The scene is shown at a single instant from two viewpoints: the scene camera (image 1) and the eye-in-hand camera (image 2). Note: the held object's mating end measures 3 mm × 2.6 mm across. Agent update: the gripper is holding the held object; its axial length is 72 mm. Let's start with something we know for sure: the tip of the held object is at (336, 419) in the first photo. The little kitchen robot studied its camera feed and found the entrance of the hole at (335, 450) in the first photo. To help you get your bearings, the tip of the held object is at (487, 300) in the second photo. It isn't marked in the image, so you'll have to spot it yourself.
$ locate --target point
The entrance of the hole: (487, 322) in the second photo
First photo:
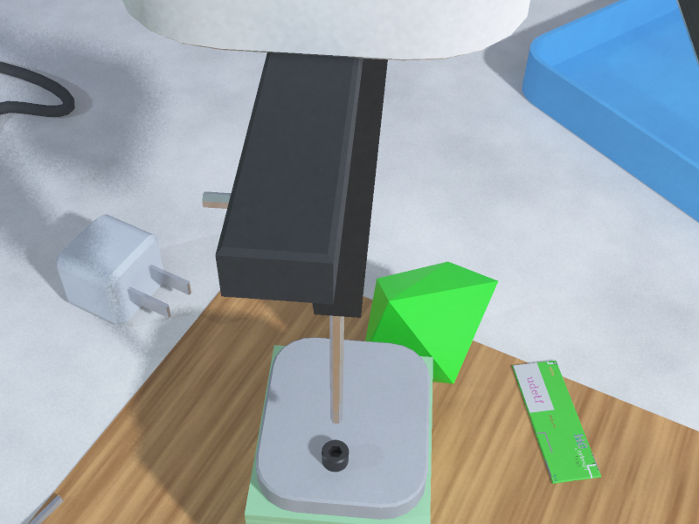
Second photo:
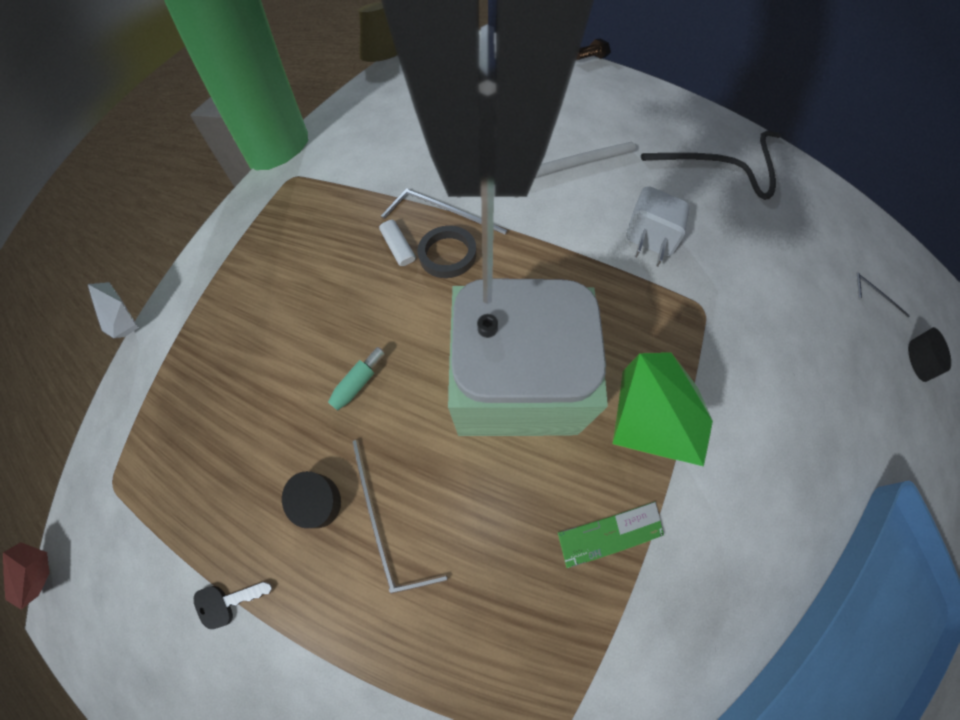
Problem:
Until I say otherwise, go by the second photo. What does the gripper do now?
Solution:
It's lined up and straight, so guide it straight in.
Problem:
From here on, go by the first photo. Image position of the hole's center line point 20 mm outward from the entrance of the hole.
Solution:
(336, 407)
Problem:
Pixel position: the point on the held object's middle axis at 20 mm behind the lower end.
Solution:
(336, 370)
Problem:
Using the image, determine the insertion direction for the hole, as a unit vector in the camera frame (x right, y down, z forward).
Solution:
[-0.02, 0.67, 0.74]
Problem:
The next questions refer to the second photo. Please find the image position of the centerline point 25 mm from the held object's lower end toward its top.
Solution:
(487, 248)
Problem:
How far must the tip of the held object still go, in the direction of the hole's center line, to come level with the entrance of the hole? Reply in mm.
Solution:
14.7 mm
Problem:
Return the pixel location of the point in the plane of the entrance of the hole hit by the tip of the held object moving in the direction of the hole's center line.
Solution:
(487, 322)
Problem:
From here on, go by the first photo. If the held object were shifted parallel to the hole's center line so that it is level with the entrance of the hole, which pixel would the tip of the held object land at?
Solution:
(335, 450)
